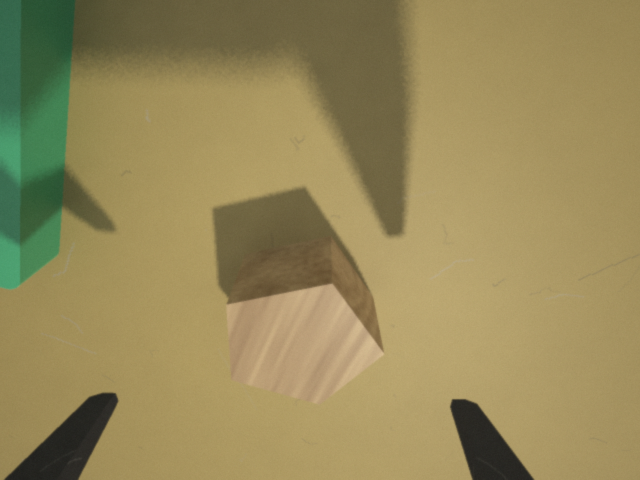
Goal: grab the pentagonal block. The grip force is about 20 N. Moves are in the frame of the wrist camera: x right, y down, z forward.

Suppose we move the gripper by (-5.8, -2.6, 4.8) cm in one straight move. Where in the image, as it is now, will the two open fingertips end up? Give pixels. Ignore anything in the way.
(44, 287) and (272, 290)

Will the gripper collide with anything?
Yes.

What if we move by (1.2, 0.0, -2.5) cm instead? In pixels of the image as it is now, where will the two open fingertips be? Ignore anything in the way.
(110, 445) and (547, 453)
